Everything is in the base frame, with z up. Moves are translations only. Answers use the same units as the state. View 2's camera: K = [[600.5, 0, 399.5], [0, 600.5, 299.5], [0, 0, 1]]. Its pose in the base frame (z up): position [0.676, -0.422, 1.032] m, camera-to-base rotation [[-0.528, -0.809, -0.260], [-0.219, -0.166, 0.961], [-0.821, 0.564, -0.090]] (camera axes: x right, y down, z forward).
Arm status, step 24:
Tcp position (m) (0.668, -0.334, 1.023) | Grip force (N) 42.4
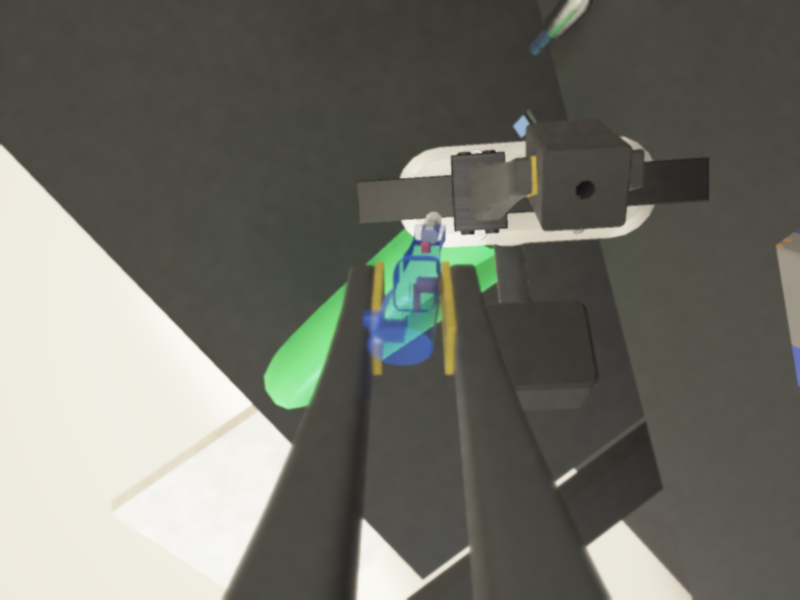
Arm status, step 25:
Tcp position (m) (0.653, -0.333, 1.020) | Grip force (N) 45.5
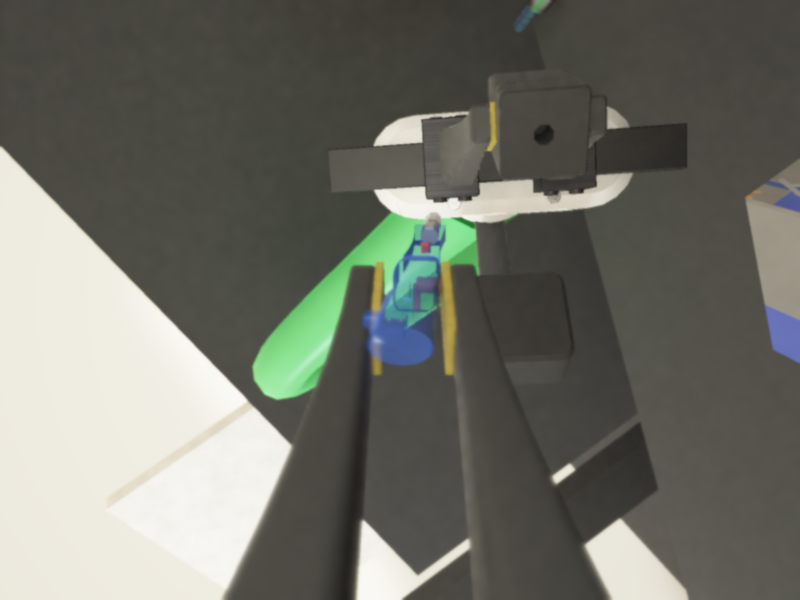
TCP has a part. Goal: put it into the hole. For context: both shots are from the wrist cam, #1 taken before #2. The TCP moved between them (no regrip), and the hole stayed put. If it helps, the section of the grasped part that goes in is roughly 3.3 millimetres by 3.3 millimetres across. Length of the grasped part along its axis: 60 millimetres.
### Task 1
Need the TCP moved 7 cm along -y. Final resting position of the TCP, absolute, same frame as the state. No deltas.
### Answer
(0.653, -0.403, 1.020)
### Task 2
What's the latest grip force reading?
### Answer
45.5 N
